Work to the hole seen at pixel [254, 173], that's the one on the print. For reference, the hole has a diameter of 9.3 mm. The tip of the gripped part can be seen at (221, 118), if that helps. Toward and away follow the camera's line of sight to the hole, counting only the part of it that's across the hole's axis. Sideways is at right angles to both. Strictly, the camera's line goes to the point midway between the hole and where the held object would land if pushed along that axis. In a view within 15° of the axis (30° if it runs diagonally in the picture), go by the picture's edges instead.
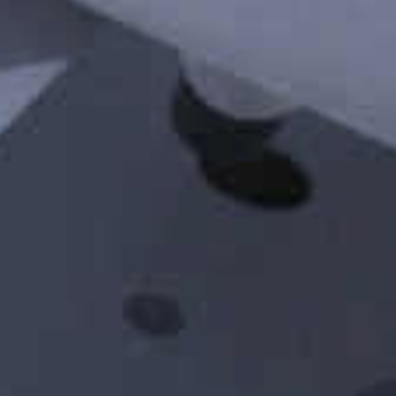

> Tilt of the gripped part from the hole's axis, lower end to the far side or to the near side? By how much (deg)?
25° to the far side
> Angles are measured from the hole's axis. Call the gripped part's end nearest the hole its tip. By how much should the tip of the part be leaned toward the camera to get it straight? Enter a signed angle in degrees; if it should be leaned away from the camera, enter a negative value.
25°
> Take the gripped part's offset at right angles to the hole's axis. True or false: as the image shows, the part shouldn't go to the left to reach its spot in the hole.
True
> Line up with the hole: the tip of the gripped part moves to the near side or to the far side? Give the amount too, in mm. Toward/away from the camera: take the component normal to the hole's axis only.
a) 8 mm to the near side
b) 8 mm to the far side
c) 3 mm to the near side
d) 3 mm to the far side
b
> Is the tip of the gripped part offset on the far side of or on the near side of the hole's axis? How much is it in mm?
8 mm to the near side
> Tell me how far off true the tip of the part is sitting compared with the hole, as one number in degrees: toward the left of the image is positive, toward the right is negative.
5°
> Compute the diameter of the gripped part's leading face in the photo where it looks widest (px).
107
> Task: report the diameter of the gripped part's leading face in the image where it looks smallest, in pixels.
86
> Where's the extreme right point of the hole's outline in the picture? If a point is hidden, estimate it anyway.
(309, 190)
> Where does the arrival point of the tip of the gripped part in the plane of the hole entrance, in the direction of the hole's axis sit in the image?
(195, 213)
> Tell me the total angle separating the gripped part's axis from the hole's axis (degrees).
25
